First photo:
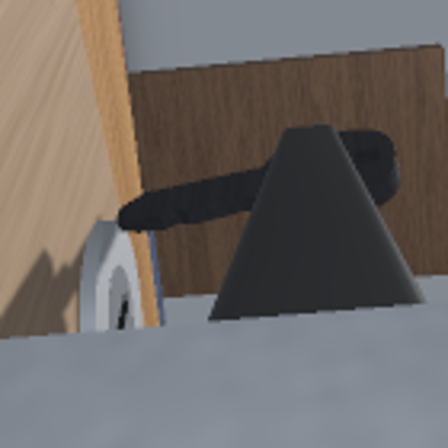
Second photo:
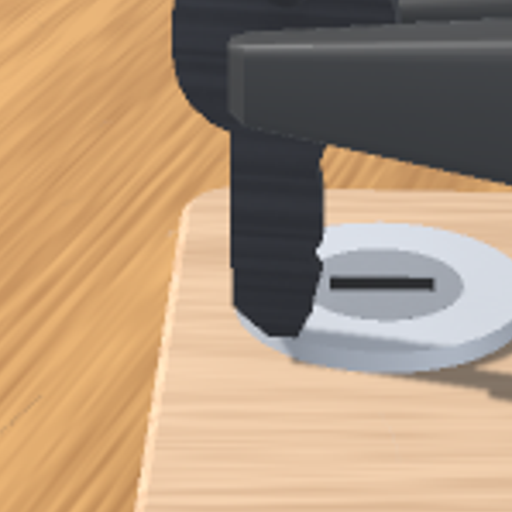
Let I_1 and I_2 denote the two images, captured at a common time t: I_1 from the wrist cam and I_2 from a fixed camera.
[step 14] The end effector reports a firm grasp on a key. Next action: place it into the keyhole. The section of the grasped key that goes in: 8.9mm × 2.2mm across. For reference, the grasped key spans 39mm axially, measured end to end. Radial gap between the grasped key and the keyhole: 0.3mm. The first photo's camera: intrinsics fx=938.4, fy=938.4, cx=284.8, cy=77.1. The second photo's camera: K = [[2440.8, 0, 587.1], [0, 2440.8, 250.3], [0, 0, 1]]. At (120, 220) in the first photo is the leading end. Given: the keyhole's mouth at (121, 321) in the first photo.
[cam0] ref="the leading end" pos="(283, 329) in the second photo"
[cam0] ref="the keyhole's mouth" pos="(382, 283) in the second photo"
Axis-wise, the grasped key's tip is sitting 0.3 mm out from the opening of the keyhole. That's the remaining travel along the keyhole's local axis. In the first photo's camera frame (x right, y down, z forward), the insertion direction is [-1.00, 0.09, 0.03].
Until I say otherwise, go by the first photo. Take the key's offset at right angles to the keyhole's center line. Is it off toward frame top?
Yes
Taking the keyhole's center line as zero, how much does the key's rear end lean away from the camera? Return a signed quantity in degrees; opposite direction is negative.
-6
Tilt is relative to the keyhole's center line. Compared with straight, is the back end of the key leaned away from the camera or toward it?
Toward the camera
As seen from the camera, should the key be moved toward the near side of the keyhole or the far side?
near
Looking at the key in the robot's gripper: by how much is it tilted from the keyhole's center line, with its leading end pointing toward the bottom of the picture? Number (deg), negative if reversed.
7
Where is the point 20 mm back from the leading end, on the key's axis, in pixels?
(260, 190)
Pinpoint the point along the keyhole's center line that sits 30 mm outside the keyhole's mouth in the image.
(344, 302)
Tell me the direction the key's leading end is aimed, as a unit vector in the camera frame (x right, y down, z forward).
[-0.97, 0.22, 0.11]
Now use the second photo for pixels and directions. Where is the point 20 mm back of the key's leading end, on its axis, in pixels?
(285, 136)
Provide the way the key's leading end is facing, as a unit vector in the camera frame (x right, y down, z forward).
[-0.08, 0.83, 0.56]
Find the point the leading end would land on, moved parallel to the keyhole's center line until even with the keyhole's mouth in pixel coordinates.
(283, 332)
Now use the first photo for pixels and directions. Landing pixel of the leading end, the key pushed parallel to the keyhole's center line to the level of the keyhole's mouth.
(117, 220)
